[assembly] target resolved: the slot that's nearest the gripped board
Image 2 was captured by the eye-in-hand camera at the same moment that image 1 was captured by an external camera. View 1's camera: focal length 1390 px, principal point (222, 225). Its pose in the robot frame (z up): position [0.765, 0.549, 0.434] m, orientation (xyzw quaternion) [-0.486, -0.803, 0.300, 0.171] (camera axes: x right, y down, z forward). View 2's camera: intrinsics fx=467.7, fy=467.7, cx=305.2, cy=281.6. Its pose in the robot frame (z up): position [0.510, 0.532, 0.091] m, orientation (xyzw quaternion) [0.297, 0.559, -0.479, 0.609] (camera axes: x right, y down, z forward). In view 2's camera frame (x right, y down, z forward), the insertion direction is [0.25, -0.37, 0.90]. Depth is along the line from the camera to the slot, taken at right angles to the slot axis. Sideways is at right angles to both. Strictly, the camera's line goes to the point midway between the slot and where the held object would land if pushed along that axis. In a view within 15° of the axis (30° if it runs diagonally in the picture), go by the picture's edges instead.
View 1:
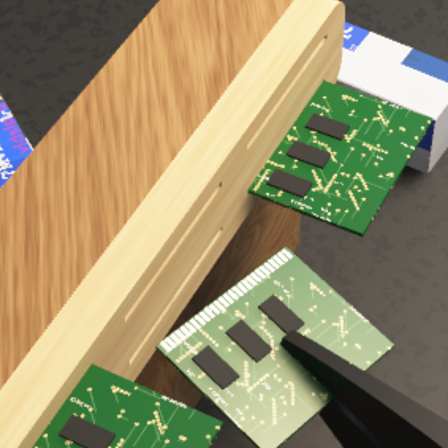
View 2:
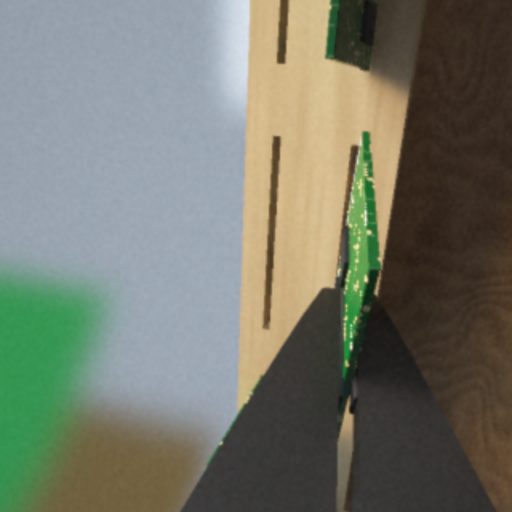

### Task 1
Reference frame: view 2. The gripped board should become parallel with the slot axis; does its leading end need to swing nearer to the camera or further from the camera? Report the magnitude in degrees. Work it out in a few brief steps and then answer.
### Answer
Leading end at (346, 242)
30 mm back along its center line: (344, 332)
If it were straight, that would be at (317, 290)
The difference has a component of 26.9 px further from the camera
At about 4.72 px/mm, that's 26.9 / 4.72 = 5.7 mm
Its rear end leans asin(5.7 / 30) = 11° that way, so its leading end points nearer to the camera
Answer: 11° further
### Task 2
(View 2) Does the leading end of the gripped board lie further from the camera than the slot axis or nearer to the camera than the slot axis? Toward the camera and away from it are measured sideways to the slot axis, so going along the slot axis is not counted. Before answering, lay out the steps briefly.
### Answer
View 2: leading end at (346, 242), slot at (342, 252)
View 1: leading end at (222, 295), slot at (178, 292)
Let g be the gap along the axis, d the offset away from view 2's camera, and s the offset to the right in view 2
s ≈ -0.5 mm
In view 2 it looks -2.5 mm out along the axis: 0.36 g + 0.93 d + 0.01 s = -2.5
In view 1 it looks 12.5 mm out along the axis: 0.95 g - 0.27 d + 0.18 s = 12.5
Solving: g = 11.3 mm, d = -7.0 mm
Answer: Nearer
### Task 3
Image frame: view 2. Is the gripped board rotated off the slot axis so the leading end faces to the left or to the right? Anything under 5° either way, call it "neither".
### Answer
Left
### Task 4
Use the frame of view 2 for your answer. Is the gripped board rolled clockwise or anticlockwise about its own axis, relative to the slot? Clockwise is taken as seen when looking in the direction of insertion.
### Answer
Clockwise
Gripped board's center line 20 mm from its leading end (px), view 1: (270, 340)
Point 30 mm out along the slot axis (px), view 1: (268, 330)
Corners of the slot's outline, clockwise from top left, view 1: (222, 226), (222, 231), (130, 364), (130, 359)
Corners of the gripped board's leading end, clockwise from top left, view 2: (361, 134), (369, 135), (334, 322), (328, 322)
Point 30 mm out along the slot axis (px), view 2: (316, 296)
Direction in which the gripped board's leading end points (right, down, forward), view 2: [0.07, -0.64, 0.77]
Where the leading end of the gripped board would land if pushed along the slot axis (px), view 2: (353, 230)
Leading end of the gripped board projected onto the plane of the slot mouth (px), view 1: (189, 281)
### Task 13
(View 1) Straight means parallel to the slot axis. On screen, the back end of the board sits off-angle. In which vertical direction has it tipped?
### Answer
Down
